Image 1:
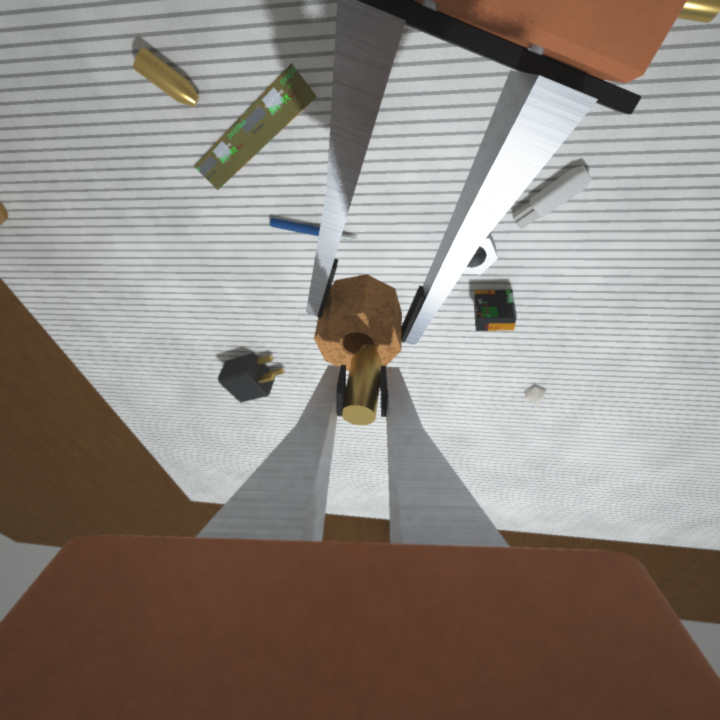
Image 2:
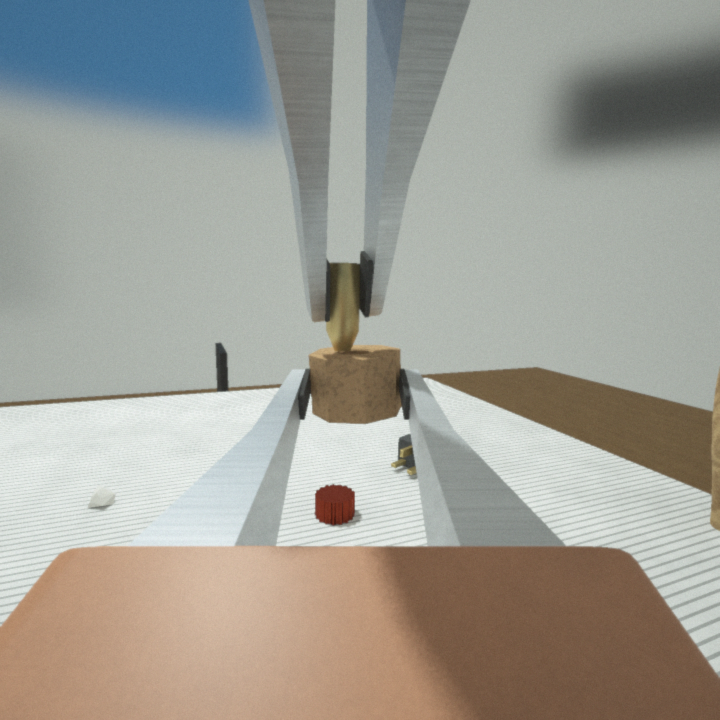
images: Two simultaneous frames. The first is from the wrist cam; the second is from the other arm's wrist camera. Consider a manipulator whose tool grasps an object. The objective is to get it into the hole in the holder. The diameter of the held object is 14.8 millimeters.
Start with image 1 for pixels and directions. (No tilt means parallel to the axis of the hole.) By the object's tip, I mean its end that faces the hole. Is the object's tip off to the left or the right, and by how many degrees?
The right, 3.4°
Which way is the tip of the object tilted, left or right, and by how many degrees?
Right, 3.4 degrees
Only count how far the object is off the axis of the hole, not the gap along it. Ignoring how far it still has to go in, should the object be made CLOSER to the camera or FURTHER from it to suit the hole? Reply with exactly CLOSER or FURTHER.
CLOSER
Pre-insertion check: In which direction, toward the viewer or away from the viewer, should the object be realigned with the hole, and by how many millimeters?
Toward the viewer, 1.6 mm
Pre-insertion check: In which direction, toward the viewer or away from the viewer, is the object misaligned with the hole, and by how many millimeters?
Away from the viewer, 1.6 mm
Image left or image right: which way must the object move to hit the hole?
Image left
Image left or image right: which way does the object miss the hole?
Image right
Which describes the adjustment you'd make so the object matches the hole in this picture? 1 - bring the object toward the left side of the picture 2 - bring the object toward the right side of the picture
1
